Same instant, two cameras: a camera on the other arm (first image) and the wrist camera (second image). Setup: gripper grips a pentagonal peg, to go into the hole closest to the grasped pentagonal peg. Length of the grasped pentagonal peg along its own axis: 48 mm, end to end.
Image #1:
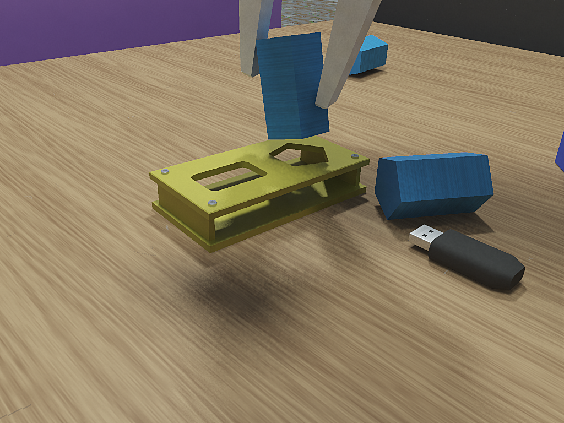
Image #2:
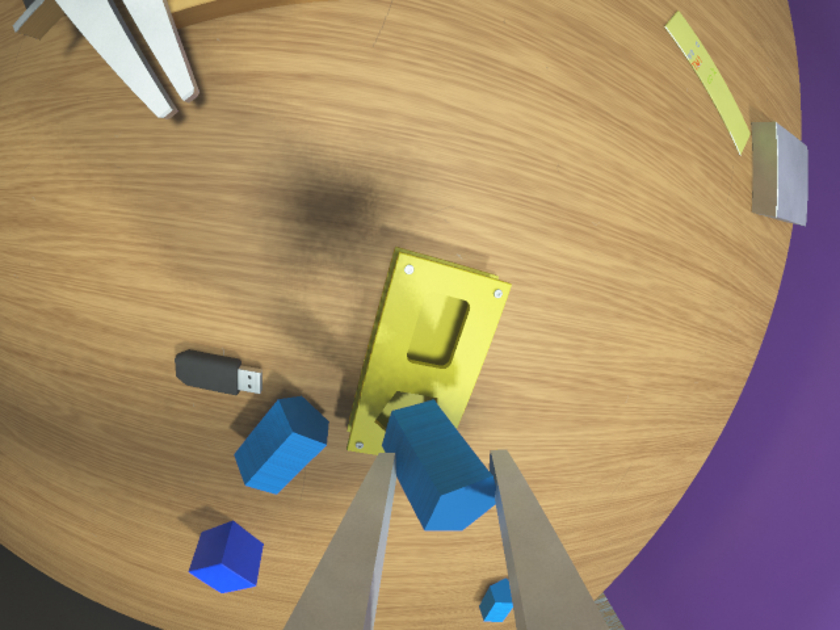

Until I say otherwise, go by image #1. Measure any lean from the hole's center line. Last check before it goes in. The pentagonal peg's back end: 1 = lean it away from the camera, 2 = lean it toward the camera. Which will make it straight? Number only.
2
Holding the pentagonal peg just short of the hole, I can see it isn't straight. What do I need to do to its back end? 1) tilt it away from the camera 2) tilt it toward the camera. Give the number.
2
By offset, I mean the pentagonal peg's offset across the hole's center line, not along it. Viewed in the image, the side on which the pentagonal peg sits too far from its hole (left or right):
Left
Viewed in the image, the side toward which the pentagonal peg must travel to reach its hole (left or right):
Right
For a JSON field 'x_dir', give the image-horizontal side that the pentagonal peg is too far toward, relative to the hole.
left
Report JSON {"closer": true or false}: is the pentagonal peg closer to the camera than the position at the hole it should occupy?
{"closer": true}
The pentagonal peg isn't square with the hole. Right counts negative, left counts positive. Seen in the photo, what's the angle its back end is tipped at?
9°
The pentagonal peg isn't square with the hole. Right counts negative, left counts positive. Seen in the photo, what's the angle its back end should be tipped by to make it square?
-9°
